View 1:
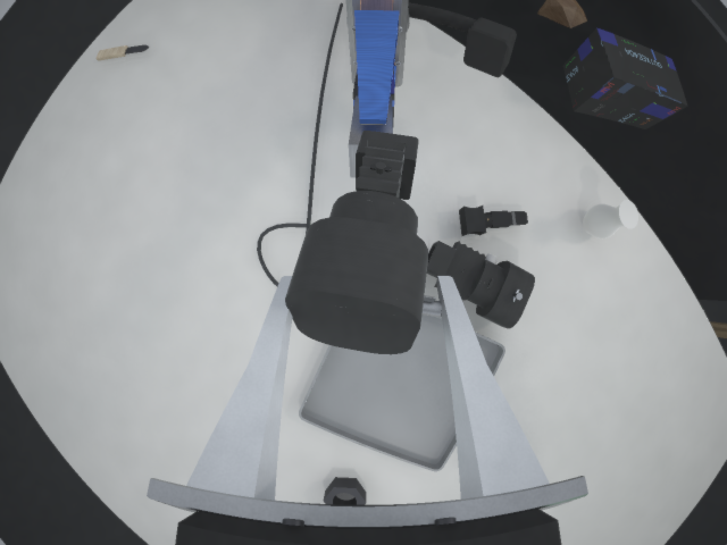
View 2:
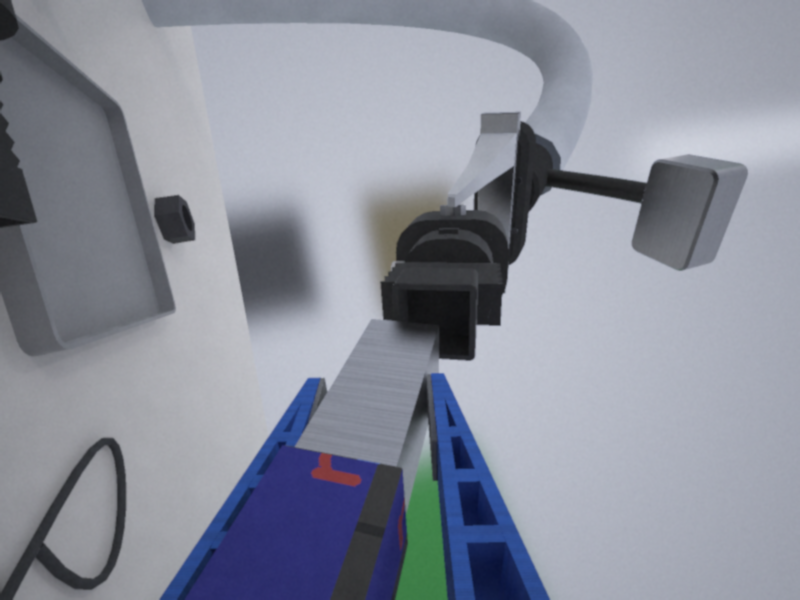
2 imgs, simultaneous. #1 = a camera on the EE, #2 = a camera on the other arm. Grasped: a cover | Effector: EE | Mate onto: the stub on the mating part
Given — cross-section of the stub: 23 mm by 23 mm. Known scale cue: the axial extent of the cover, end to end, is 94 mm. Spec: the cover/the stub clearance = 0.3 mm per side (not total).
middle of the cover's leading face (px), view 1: [389, 154]
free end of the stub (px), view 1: [370, 162]
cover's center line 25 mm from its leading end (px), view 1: [381, 188]
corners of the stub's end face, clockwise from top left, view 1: [348, 144], [393, 145], [391, 178], [350, 177]
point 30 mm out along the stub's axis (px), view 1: [368, 201]
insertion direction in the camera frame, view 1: [0.05, -0.84, 0.53]
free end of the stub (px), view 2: [406, 350]
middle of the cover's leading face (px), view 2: [433, 323]
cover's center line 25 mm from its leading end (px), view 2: [441, 296]
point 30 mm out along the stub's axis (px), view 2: [423, 306]
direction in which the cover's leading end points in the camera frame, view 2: [-0.21, 0.37, -0.91]
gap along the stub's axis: 4.0 mm
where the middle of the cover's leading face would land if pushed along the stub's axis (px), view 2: [431, 329]
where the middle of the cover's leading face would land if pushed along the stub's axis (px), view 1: [389, 149]
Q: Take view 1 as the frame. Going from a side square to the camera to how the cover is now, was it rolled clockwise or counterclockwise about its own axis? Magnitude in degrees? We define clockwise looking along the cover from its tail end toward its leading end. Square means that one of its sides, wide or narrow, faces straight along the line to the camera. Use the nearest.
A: 5 deg counterclockwise
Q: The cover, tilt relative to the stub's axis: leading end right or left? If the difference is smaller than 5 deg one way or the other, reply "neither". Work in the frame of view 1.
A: right
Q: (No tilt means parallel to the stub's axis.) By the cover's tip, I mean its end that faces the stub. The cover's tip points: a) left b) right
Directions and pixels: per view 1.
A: b
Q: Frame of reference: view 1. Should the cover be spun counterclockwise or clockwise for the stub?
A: Counterclockwise
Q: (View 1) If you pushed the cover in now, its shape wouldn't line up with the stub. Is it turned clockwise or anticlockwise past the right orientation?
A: It's turned clockwise past it.
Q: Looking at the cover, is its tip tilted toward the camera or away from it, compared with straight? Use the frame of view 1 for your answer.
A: toward
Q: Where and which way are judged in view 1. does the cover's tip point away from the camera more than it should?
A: no
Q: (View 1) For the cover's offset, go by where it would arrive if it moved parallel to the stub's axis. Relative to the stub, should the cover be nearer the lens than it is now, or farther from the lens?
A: Farther
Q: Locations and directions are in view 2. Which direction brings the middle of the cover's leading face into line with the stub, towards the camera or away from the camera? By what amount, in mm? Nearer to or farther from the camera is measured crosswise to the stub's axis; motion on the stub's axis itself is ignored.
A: 11.8 mm away
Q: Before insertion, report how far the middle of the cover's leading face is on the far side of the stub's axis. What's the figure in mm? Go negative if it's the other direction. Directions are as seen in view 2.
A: -11.8
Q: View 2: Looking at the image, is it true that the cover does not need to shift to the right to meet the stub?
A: Yes
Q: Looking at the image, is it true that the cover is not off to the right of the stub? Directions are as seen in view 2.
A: No
